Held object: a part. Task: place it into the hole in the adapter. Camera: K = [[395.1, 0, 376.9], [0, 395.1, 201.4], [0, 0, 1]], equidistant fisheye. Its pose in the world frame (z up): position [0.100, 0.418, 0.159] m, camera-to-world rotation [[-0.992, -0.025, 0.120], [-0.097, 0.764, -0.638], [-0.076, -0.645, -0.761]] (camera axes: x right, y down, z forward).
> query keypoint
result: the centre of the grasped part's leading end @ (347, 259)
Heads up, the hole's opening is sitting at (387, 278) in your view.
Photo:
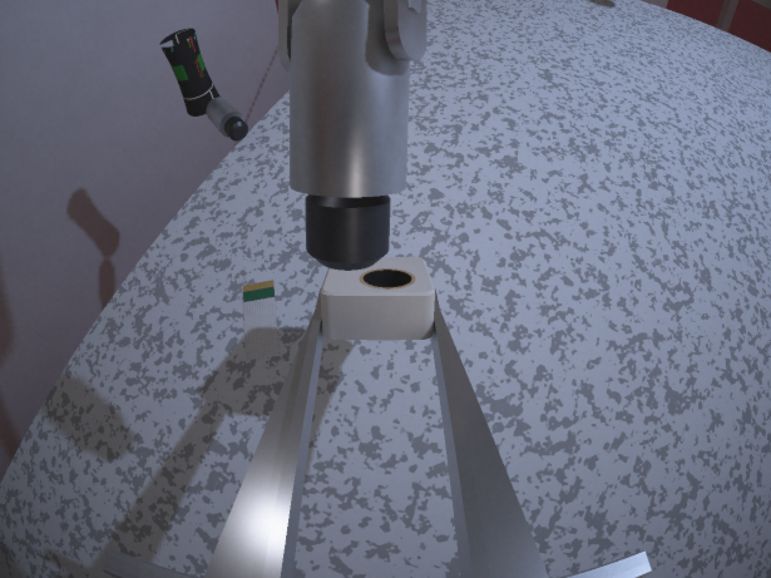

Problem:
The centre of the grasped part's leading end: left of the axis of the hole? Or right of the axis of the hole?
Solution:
left

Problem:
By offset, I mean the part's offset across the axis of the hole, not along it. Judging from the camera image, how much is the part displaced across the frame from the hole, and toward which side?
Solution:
9.4 mm toward the left

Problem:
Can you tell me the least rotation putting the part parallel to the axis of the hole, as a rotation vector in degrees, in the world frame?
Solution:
[2, 1, 1]

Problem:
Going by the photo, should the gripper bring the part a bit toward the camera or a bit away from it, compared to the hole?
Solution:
A bit away from the camera, 49.8 mm.

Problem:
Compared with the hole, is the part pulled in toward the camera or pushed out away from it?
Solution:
Pulled in

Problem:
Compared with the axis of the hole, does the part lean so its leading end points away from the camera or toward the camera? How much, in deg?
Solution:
away, 1.9°

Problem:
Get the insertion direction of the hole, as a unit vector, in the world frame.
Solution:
[0.00, 0.63, -0.77]

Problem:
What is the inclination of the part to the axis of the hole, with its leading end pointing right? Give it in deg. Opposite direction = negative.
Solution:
-1.2

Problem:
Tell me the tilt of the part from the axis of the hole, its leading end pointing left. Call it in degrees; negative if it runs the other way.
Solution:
1.2

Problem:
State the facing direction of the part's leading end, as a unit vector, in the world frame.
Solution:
[0.03, 0.61, -0.79]

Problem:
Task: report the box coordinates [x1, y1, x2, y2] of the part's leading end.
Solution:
[319, 250, 376, 270]

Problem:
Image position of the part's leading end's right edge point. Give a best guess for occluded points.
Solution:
(376, 260)

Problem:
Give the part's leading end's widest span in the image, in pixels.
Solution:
57 px

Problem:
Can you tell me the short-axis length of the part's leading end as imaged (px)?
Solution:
20 px

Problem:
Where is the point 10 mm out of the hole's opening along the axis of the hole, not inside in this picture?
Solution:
(387, 248)

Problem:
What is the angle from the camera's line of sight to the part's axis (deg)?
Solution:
69.0°

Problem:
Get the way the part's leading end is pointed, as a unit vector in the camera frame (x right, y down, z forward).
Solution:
[-0.02, 0.98, 0.22]

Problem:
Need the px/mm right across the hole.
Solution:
3.1

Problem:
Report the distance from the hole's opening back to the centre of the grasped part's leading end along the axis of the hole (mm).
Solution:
23.5 mm

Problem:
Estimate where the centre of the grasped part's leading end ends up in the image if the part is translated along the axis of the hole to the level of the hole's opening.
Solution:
(350, 365)
